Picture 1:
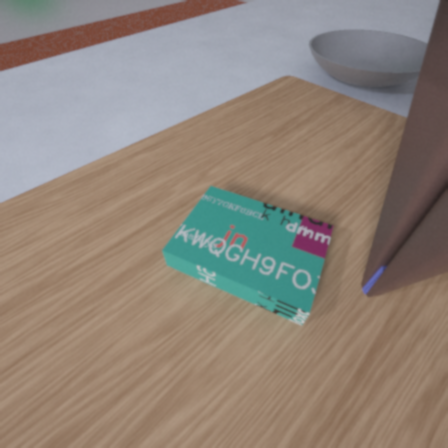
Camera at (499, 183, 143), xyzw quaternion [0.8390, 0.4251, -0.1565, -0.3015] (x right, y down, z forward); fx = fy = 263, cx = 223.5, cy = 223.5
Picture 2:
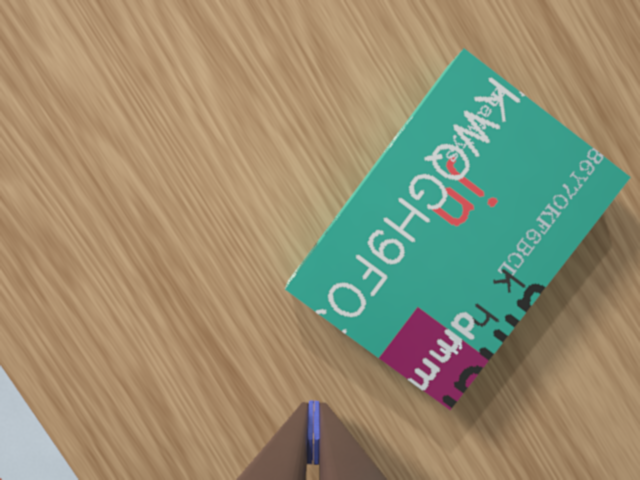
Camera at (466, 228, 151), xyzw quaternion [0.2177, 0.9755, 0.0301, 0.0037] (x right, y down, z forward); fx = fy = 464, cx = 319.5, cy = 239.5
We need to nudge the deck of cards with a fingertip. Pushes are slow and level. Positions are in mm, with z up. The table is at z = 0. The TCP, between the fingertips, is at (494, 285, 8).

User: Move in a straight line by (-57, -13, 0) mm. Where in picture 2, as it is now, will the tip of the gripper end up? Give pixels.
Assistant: (460, 299)

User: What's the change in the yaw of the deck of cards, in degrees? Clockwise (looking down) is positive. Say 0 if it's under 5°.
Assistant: -21

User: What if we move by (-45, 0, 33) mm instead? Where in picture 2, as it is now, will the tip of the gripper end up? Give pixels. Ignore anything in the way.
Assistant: (478, 393)
